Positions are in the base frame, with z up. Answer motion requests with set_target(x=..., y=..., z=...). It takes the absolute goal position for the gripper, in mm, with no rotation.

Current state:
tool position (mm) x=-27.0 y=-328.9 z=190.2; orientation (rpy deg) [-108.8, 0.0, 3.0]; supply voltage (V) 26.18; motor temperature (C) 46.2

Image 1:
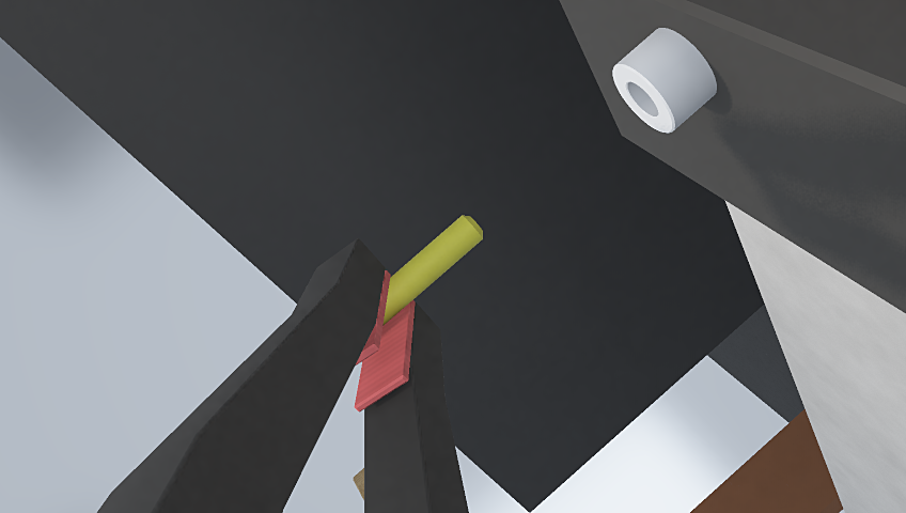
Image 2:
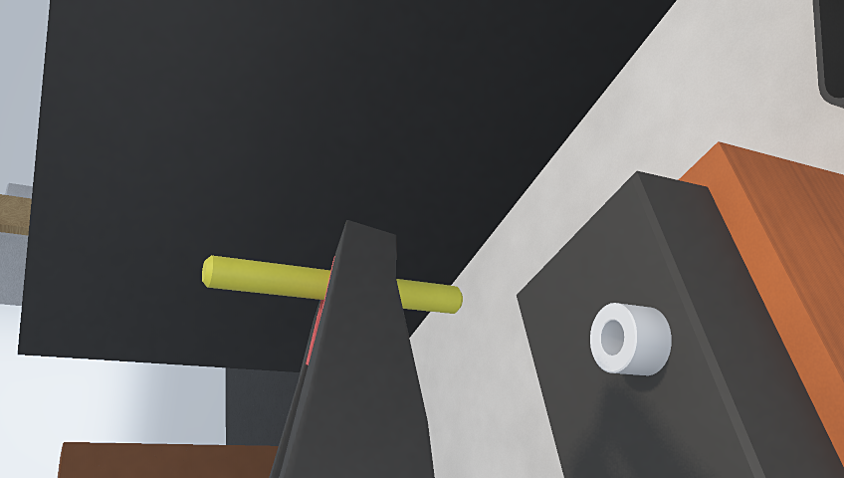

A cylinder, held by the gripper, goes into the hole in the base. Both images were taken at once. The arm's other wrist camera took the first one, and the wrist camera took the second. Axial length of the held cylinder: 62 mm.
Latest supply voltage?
26.18 V
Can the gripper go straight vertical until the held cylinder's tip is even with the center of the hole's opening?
set_target(x=-27.0, y=-328.9, z=148.0)
